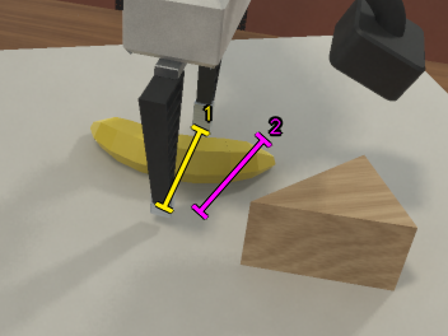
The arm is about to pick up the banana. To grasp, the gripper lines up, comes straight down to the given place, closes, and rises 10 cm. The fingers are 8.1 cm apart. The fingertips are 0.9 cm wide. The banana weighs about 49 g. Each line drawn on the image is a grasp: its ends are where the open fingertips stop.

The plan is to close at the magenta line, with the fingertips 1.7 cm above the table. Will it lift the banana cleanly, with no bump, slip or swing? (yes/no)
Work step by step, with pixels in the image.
Open fingertips: [199, 211] and [263, 139]
Way in: clear.
The fingers overlap it by 0.5 cm from their tips.
They meet a corner or a slope.
That's too steep for friction to hold.
Answer: no
